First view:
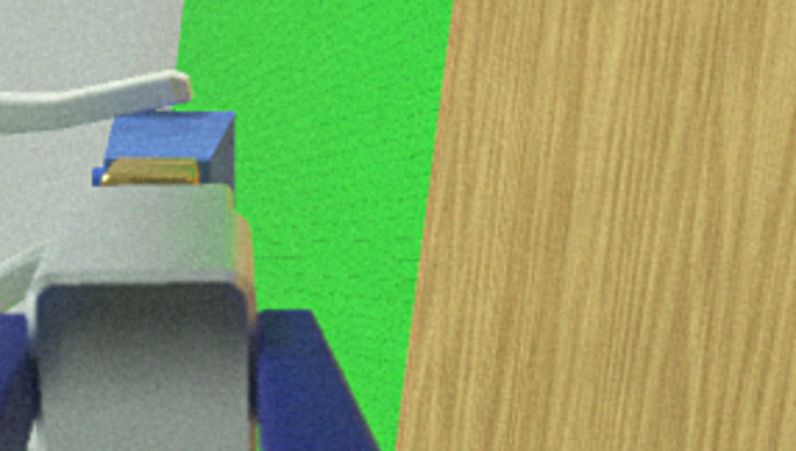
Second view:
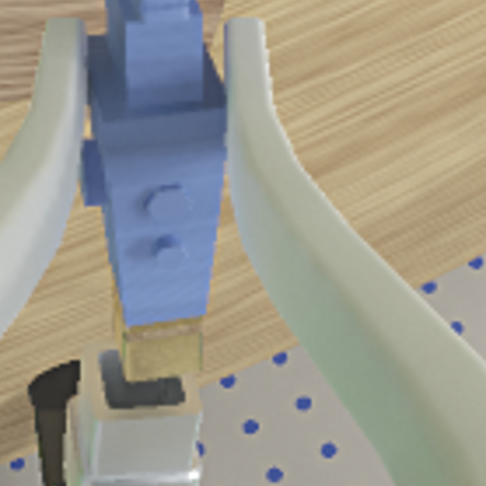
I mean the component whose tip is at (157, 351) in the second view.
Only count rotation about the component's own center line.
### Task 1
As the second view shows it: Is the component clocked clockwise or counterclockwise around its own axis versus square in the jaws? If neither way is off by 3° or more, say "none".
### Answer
Counterclockwise
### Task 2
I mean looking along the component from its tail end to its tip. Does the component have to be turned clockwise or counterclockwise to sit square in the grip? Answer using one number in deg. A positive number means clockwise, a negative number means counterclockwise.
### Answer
12.4
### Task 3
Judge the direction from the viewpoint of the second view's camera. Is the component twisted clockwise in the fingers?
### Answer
No
